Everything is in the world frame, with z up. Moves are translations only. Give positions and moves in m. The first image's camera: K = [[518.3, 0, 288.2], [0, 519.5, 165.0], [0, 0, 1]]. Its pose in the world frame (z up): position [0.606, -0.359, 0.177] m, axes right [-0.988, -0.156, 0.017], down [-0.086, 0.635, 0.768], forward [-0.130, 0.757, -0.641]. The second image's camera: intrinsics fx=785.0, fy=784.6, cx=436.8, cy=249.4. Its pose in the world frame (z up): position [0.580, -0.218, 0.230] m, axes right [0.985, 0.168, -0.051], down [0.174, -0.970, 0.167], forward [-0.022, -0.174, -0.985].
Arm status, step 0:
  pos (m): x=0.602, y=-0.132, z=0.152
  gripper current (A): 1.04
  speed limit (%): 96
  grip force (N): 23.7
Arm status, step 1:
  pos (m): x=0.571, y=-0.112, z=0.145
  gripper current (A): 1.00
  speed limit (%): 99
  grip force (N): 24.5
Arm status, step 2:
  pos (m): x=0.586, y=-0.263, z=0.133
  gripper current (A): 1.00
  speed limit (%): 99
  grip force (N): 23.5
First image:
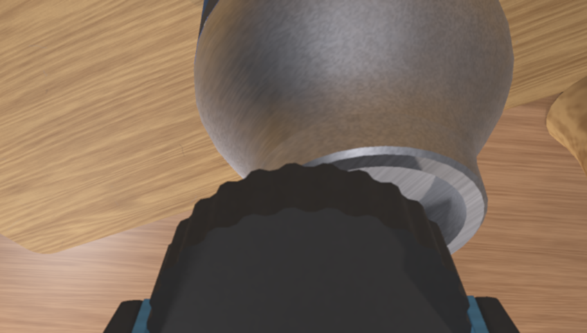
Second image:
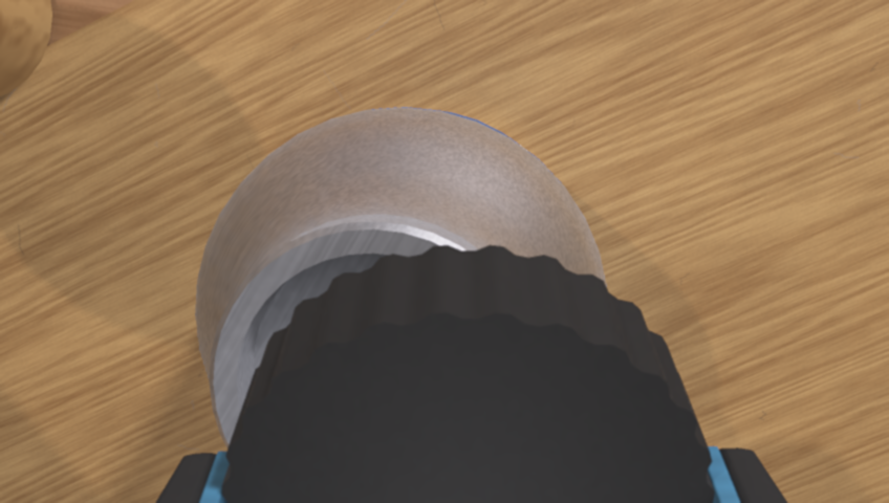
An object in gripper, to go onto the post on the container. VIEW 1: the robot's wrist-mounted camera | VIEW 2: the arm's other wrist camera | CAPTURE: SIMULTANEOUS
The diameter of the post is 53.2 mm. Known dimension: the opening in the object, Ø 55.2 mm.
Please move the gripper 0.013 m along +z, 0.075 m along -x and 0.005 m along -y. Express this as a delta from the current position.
x=-0.075, y=-0.005, z=0.013
